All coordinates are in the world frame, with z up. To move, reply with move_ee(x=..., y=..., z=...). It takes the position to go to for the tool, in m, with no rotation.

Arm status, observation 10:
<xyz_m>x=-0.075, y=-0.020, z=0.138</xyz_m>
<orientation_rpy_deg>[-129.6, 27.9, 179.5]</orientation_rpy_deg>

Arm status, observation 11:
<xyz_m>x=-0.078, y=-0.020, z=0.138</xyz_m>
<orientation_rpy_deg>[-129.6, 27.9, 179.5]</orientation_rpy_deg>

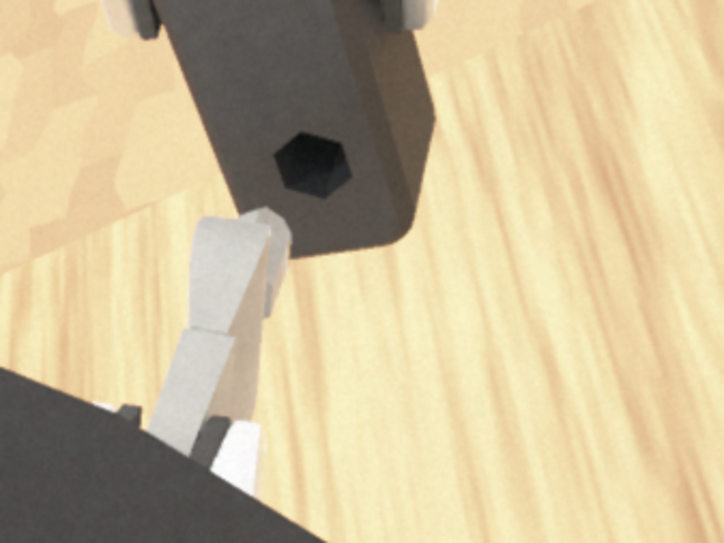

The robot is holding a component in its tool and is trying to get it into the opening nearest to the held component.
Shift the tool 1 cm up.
move_ee(x=-0.078, y=-0.020, z=0.148)

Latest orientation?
[-129.6, 27.9, 179.5]
